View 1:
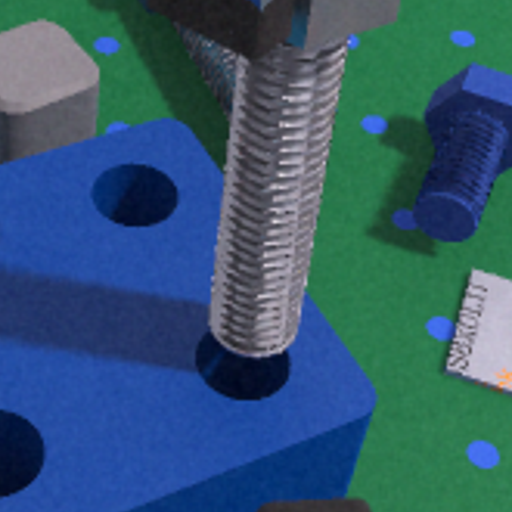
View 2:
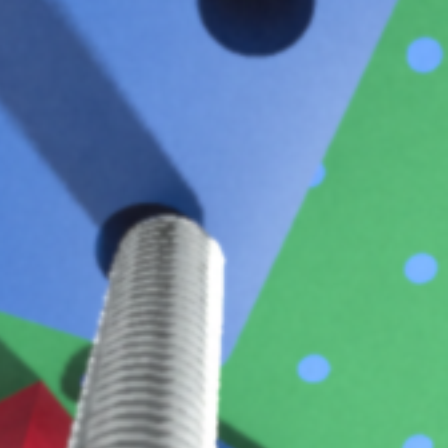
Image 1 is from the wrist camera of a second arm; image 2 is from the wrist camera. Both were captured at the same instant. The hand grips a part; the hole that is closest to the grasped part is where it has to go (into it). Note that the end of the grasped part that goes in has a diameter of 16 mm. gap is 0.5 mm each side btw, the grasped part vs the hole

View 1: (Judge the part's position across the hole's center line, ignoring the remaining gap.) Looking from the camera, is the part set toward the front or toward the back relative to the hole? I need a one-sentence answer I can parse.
It is set toward the back.

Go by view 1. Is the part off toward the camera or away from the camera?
away from the camera

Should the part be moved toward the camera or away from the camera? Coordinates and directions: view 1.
toward the camera

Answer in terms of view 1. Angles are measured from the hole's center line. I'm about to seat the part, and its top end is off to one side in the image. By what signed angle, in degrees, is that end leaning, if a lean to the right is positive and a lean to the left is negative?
-2°

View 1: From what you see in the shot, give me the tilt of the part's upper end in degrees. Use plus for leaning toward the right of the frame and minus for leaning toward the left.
-2°

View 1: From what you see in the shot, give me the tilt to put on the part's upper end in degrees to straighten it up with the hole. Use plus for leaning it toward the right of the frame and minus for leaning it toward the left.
2°
